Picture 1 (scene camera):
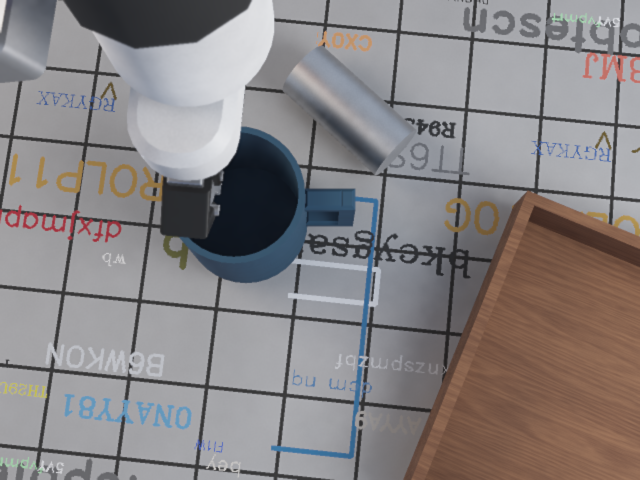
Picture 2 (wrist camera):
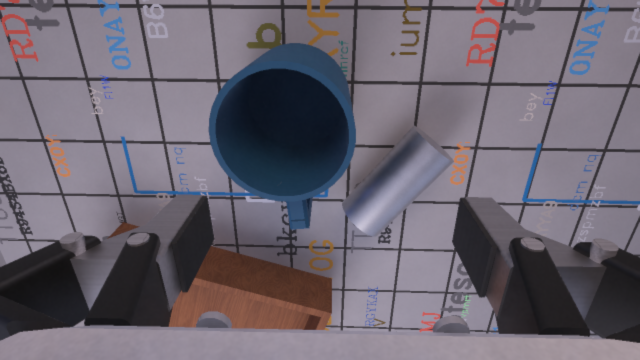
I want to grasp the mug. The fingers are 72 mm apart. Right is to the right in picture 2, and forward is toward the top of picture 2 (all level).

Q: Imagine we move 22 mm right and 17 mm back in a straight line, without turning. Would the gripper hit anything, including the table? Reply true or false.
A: false
